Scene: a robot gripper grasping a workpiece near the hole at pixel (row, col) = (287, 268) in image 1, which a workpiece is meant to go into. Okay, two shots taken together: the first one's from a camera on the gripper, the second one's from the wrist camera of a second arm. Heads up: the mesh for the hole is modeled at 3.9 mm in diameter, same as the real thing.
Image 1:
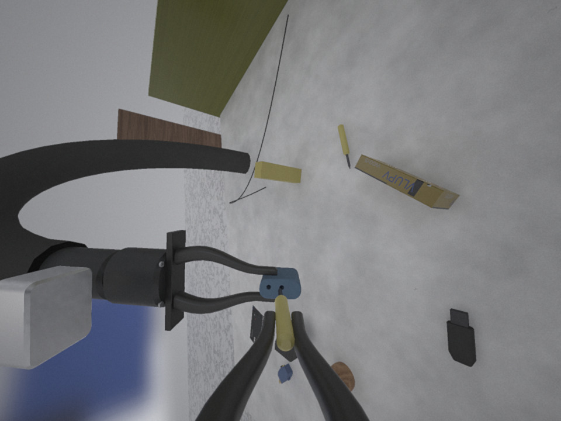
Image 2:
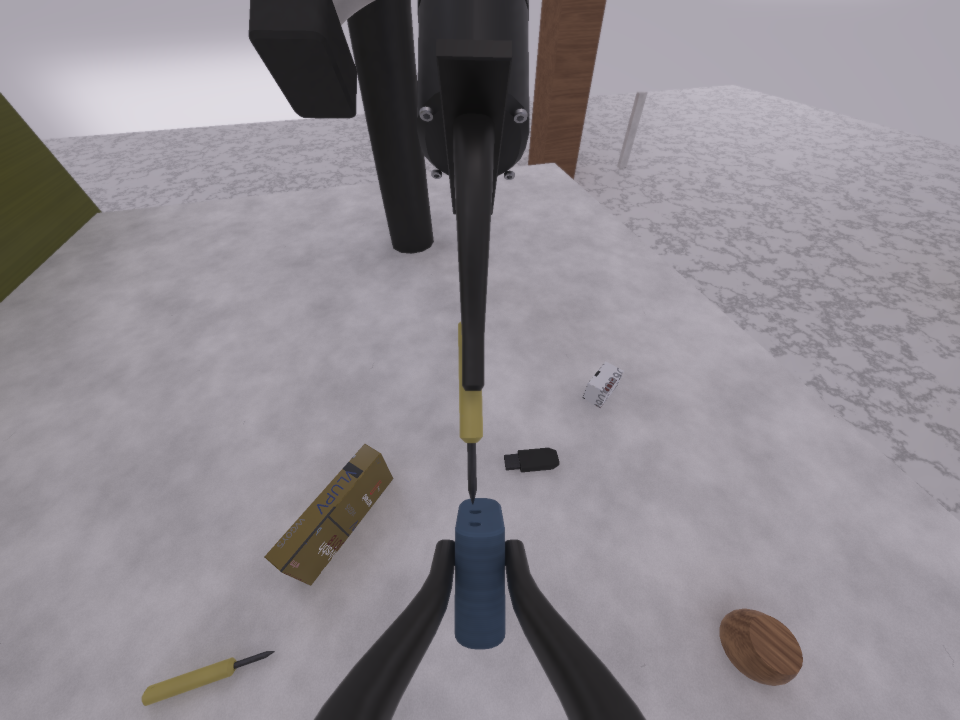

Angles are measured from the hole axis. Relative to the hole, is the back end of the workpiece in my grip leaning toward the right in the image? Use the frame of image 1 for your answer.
Yes

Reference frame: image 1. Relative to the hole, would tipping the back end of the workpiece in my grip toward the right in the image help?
No

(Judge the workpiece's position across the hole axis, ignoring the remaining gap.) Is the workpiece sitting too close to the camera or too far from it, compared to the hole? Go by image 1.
Too close

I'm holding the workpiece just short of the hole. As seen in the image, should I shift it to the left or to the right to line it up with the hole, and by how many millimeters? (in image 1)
To the left, 9 mm

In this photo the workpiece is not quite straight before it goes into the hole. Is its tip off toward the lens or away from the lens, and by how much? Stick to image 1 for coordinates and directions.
Away from the lens, 2°
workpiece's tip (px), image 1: (279, 288)
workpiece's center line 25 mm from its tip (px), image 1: (281, 302)
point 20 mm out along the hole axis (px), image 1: (266, 298)
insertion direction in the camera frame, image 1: [0.02, -0.02, 1.00]
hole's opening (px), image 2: (475, 523)
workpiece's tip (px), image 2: (472, 504)
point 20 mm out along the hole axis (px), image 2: (475, 462)
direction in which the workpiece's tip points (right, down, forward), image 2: [0.02, 0.99, -0.14]
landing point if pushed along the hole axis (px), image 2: (472, 513)
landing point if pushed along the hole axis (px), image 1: (279, 286)

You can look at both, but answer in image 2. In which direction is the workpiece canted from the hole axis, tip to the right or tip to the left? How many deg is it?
1 degree right

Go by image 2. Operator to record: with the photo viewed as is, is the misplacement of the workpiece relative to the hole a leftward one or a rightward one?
Leftward
